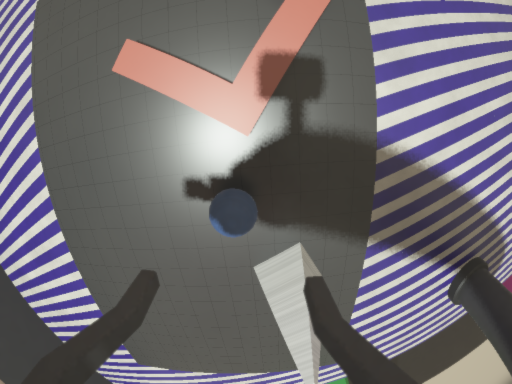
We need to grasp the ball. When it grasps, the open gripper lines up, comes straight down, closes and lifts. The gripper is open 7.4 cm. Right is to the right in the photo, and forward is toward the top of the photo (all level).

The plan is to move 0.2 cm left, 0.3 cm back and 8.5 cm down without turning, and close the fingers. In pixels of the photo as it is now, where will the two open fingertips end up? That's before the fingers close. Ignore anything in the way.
(192, 215) and (282, 217)

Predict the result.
It's held firmly, and lifts cleanly.

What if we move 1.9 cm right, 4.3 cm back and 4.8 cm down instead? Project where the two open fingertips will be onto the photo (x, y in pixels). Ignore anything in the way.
(214, 283) and (310, 283)

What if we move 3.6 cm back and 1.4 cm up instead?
(166, 340) and (300, 346)
